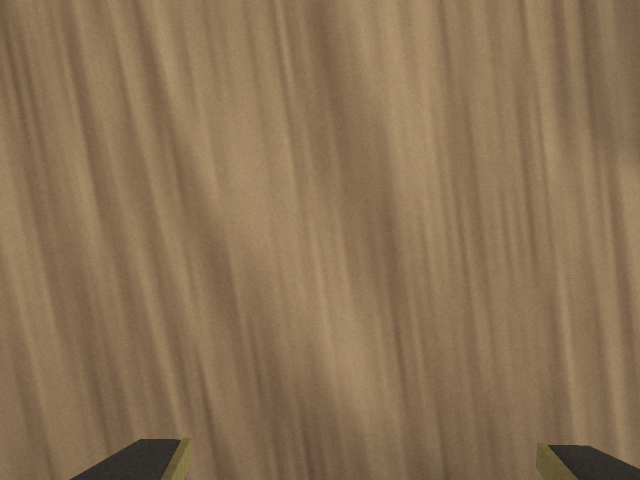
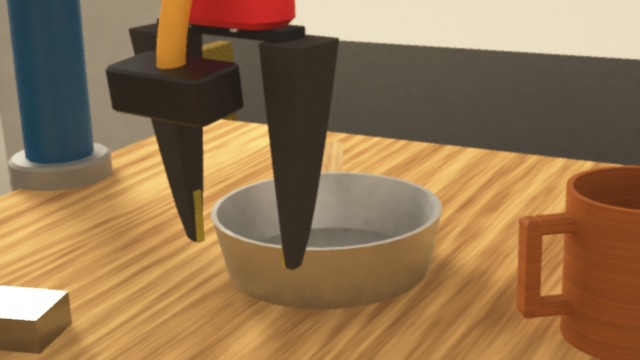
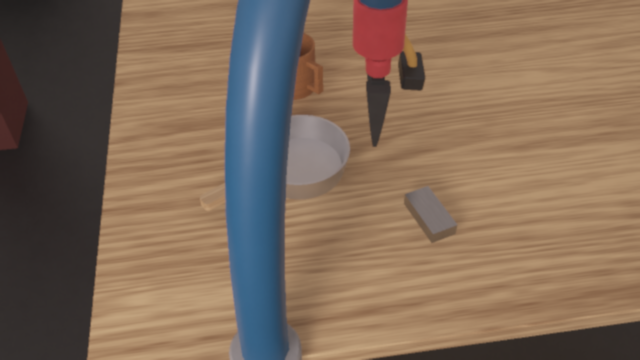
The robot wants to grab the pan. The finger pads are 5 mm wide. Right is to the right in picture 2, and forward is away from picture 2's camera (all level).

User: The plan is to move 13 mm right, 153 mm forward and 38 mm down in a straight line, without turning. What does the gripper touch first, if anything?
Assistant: The pan
